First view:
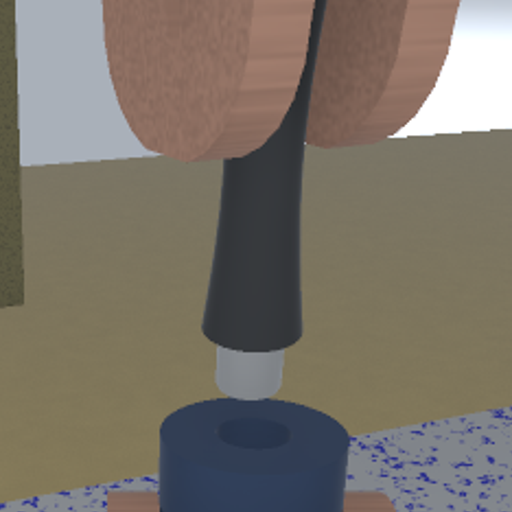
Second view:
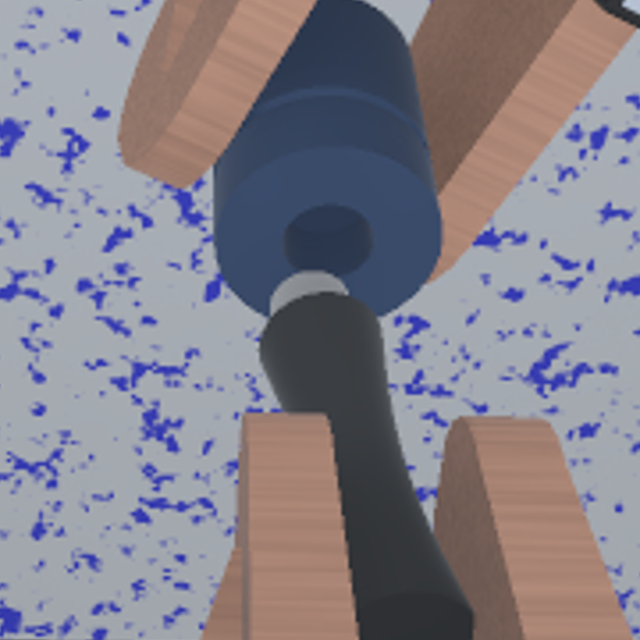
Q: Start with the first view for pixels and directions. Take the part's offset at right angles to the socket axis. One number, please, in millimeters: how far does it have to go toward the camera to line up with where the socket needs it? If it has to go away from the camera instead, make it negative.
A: +3.5 mm
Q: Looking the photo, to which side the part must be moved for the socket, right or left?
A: Right
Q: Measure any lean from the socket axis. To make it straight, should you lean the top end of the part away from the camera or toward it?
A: away
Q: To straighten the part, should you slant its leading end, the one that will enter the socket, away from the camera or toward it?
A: toward
